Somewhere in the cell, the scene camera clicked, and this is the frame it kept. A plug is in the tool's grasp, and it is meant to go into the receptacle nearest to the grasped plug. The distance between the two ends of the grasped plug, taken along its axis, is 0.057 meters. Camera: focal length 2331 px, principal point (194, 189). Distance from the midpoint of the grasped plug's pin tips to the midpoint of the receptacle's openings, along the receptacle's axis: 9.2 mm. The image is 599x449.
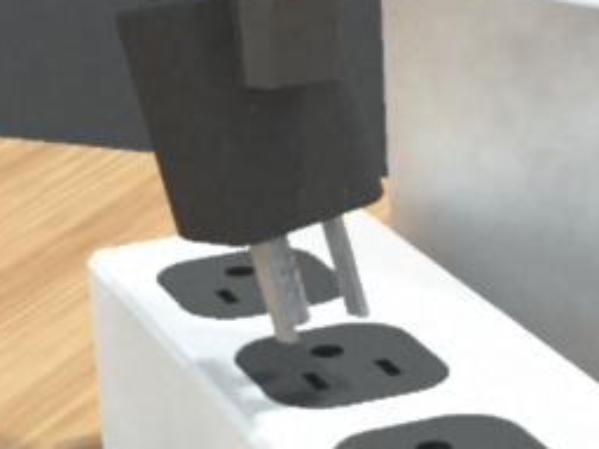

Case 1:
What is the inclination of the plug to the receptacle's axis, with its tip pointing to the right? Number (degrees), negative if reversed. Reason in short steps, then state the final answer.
Tip at (311, 326)
50 mm back along its center line: (224, 27)
If it were straight, that would be at (296, 24)
The difference has a component of 73.4 px to the left
At about 6.43 px/mm, that's 73.4 / 6.43 = 11.4 mm
Its top leans asin(11.4 / 50) = 13° that way, so its tip points to the right
=> 13

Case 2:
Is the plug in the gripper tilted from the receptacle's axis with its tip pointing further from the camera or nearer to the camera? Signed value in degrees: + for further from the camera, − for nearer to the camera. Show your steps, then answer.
If it were straight, the plug would be seen about 68° from end-on
It's seen about 79° from end-on
Its top leans 79 - 68 = 11° further from the camera, so its tip points nearer to the camera
=> -11

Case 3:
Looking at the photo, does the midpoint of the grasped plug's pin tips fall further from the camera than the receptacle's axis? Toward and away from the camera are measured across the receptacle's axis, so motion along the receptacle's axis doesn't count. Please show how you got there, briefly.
Tip at (311, 326), receptacle at (340, 363)
Gap along the axis ≈ 9.2 mm
Pushed straight in, it lands at (314, 379)
Its miss has a component of 14.9 px nearer to the camera
Scale that way ≈ 2.4 px/mm
Offset = 14.9 / 2.4 = 6.2 mm
=> no
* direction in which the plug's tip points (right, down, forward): [0.28, 0.95, 0.12]
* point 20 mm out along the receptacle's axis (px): (335, 248)
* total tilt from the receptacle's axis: 17°
